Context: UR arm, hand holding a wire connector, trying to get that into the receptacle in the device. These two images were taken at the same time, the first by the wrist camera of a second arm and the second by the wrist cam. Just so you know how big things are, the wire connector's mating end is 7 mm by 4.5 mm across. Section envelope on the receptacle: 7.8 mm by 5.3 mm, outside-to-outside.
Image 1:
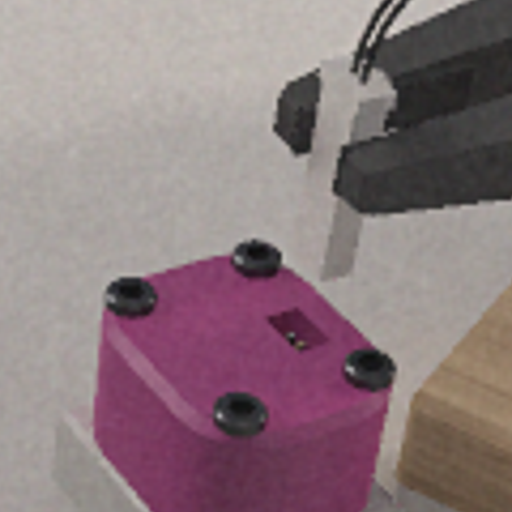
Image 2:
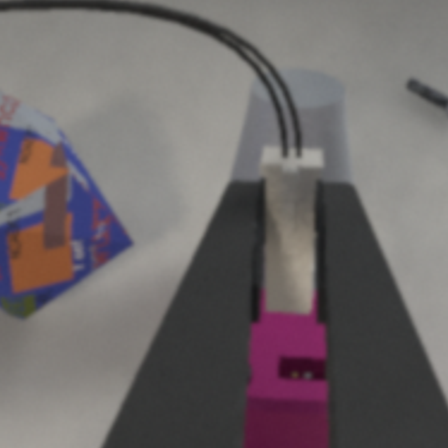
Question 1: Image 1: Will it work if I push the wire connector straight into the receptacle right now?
Not yet. Twist the wire connector 5 deg anticlockwise, as seen from its upper end. Shift the wire connector 1.4 mm to the left and 2.5 mm away from the viewer. Then slide it straight in.
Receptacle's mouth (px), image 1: (298, 329)
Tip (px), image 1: (320, 263)
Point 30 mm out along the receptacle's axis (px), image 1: (331, 128)
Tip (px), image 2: (289, 304)
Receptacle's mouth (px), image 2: (302, 368)
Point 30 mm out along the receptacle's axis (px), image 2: (314, 214)
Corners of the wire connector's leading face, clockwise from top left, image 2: (268, 294), (312, 297), (310, 315), (265, 312)
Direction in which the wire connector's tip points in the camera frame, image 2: [-0.02, 0.89, 0.46]
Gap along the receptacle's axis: 12.5 mm
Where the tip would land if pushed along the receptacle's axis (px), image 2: (285, 365)
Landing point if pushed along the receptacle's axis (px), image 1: (306, 343)
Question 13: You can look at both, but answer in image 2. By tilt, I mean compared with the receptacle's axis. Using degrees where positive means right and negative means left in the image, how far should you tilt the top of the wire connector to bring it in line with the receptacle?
2°
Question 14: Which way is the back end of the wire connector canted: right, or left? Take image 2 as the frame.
It's canted left.
